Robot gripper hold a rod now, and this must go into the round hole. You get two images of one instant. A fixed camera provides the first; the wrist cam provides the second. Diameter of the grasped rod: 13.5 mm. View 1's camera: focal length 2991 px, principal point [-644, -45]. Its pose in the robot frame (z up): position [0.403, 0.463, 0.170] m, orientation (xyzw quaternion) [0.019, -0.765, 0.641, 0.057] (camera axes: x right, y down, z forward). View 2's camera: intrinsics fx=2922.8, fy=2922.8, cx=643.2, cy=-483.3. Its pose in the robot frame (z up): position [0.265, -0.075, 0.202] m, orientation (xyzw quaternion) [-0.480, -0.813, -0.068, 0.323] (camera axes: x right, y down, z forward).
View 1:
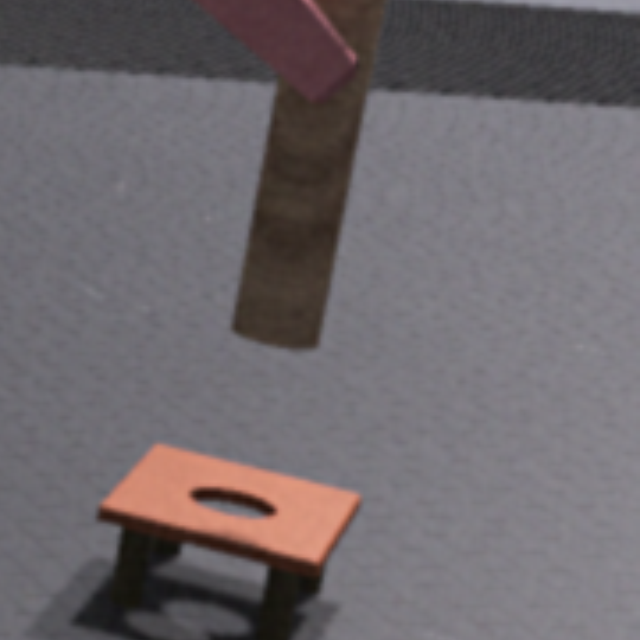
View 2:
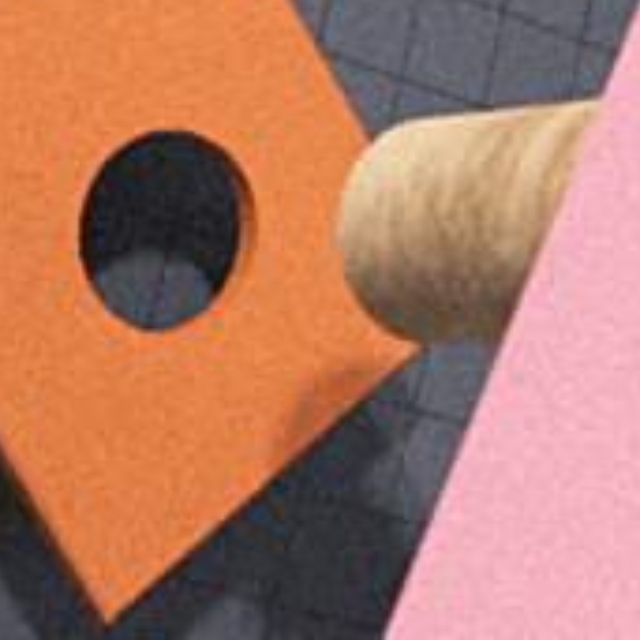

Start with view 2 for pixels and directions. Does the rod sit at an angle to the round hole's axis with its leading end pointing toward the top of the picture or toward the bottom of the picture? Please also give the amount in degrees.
1° down
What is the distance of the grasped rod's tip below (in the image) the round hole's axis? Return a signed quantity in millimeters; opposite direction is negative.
0.3
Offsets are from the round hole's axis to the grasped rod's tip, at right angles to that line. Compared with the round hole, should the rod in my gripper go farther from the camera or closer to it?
It should go closer to the camera.
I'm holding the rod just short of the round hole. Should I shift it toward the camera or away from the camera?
I should shift it toward the camera.
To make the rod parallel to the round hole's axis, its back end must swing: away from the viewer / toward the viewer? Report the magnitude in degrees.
0°
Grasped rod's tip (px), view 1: [274, 336]
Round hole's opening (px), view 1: [233, 502]
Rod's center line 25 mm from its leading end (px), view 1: [303, 184]
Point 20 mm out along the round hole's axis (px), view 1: [253, 384]
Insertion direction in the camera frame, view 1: [-0.11, 0.98, 0.17]
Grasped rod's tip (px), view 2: [431, 231]
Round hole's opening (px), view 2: [169, 230]
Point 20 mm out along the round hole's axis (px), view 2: [316, 227]
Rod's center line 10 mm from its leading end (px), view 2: [522, 226]
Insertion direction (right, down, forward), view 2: [-0.59, 0.20, 0.78]
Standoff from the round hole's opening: 28.9 mm
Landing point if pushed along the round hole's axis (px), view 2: [209, 235]
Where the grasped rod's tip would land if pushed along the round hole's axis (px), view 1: [245, 509]
